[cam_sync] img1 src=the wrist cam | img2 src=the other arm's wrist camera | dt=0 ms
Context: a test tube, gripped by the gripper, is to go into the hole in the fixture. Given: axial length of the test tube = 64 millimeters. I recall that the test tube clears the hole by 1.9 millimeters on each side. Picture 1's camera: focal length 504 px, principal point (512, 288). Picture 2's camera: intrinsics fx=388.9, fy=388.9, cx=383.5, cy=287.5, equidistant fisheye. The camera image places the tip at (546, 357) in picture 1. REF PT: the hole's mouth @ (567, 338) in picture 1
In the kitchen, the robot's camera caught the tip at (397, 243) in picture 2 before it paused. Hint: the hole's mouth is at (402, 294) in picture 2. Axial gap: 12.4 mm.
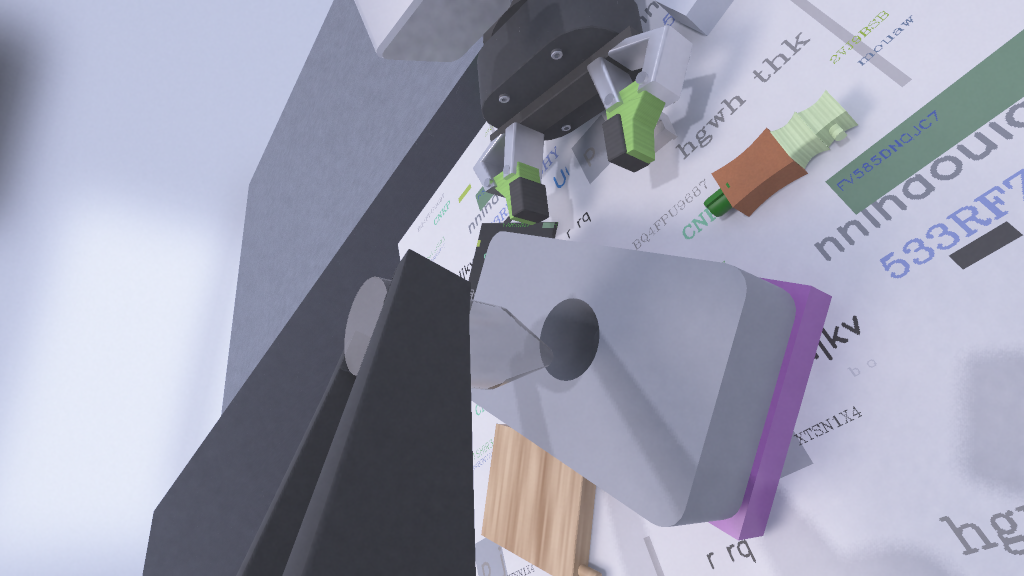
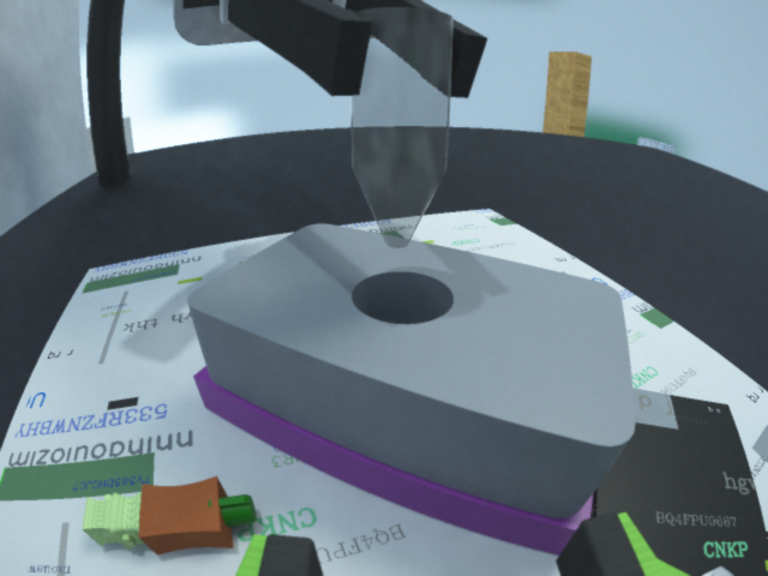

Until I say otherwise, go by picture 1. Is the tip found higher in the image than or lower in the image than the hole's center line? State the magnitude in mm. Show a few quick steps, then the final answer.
Tip at (546, 357), hole at (567, 338)
Gap along the axis ≈ 12.4 mm
Pushed straight in, it lands at (572, 361)
Its miss has a component of 21.3 px toward the bottom of the picture
Scale that way ≈ 2.85 px/mm
Offset = 21.3 / 2.85 = 7.5 mm
=> lower, 7.5 mm
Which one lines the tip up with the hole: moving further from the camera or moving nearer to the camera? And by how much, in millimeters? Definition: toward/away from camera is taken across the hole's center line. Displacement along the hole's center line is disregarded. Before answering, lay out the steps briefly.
Picture 1: tip at (546, 357), hole at (567, 338)
Picture 2: tip at (397, 243), hole at (402, 294)
Let g be the gap along the axis, d the offset away from picture 1's camera, and s the offset downward in picture 1
s ≈ 7.5 mm
In picture 1 it looks 5.7 mm out along the axis: 0.71 g + 0.7 d - 0.02 s = 5.7
In picture 2 it looks 14.9 mm out along the axis: 0.86 g - 0.13 d + 0.49 s = 14.9
Solving: g = 12.4 mm, d = -4.2 mm
=> further, 4.2 mm
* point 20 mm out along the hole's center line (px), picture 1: (525, 330)
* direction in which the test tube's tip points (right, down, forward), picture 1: [0.77, 0.21, 0.60]
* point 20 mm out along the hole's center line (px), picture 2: (405, 230)
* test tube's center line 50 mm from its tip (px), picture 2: (401, 68)
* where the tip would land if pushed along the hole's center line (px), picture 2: (395, 280)
